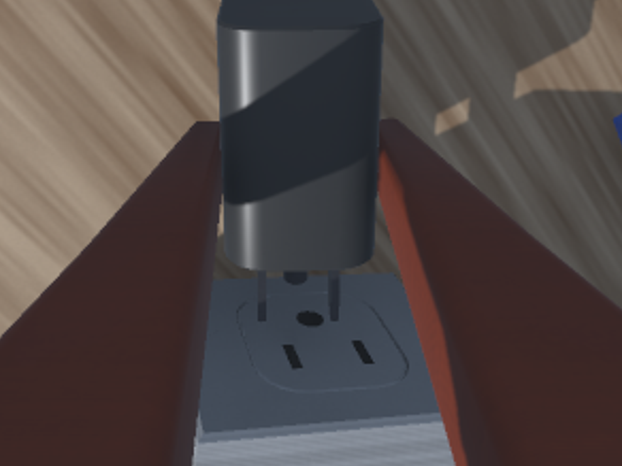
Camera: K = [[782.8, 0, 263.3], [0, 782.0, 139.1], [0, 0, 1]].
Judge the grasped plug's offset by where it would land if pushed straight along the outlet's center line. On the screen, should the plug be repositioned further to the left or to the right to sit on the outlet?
It should be repositioned further to the right.
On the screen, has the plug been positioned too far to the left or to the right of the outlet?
It has been positioned too far to the left.
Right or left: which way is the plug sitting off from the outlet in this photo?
left
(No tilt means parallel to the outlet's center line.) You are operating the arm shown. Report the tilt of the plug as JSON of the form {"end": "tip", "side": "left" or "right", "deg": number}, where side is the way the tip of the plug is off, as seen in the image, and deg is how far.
{"end": "tip", "side": "right", "deg": 6}
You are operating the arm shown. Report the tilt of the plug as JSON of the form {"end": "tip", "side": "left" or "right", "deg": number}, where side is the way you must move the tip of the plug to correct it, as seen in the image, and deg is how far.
{"end": "tip", "side": "left", "deg": 6}
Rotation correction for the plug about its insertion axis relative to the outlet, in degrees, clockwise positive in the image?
-13
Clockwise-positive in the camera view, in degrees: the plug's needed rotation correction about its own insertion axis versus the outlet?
-13°
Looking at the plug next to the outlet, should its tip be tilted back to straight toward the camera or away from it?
Its tip should be tilted back toward the camera.
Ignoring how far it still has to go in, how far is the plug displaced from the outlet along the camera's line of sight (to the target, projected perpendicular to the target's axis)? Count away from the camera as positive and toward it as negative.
+7.1 mm
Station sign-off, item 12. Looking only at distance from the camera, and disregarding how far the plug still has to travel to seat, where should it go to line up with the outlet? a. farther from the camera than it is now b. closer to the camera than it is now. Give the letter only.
b
